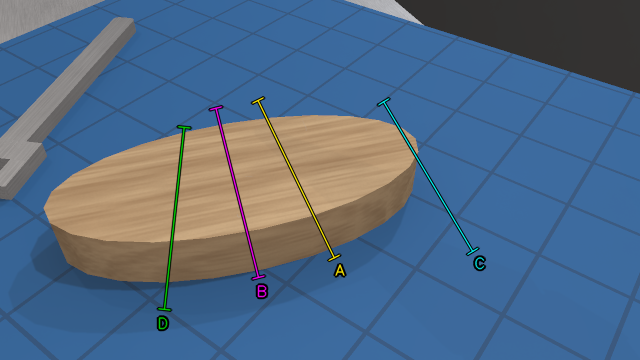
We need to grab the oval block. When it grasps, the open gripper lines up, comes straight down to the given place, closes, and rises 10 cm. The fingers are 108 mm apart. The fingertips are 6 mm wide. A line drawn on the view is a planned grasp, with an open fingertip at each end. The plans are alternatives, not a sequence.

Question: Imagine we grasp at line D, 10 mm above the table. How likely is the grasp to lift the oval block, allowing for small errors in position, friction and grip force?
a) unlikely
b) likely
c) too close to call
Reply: a

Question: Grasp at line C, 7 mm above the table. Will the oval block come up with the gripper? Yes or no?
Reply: No
